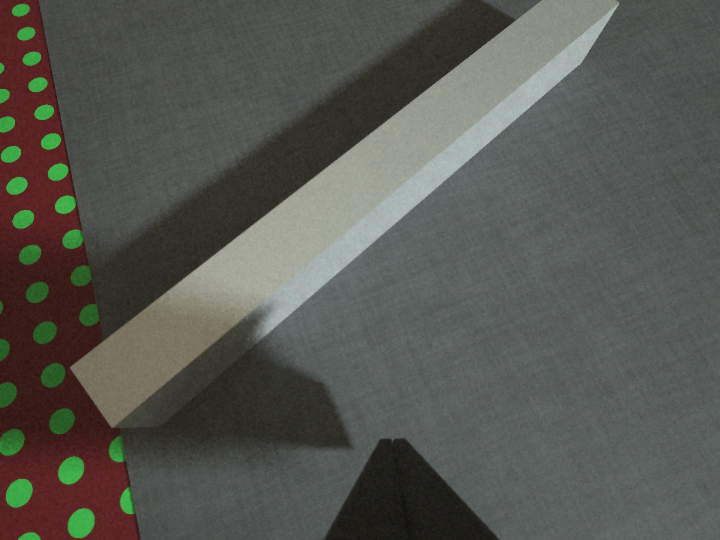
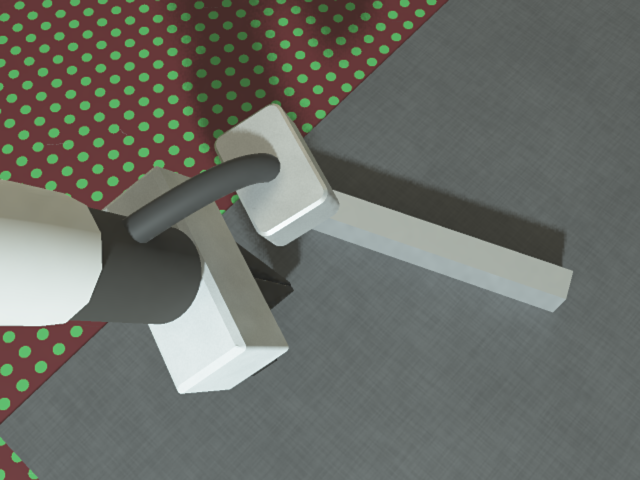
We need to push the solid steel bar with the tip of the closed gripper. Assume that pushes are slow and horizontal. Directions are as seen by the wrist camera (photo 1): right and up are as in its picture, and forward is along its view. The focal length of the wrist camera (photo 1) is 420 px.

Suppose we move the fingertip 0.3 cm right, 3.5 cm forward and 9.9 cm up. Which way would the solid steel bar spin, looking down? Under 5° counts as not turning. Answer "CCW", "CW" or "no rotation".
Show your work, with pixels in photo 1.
The push goes from [392, 462] to [391, 138].
In photo 1, it goes mostly up.
The center of mass is at [389, 177].
The push's line passes through the center of mass.
Pushing up, through the center of mass, slides it with almost no turn.
Answer: no rotation
